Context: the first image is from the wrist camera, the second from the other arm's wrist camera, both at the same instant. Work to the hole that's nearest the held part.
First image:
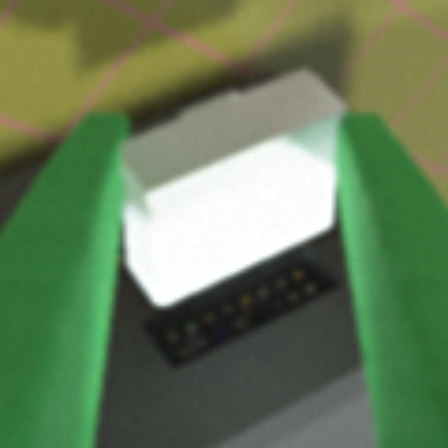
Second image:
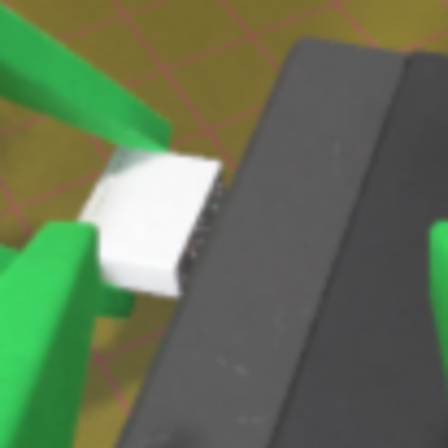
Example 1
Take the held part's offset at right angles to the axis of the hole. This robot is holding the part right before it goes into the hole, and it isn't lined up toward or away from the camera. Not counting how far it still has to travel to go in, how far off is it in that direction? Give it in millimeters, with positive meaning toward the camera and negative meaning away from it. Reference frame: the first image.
-2.5 mm
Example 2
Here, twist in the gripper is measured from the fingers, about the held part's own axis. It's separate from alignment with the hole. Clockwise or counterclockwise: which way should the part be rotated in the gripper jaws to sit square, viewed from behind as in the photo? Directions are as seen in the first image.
Clockwise
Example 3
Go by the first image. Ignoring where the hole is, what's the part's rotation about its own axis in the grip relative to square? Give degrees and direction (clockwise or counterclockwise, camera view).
31.6° counterclockwise
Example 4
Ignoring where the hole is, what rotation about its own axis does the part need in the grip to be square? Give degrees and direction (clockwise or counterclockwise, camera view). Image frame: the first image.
31.6° clockwise
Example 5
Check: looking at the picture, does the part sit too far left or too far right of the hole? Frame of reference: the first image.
Too far left
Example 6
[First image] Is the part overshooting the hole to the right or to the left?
left
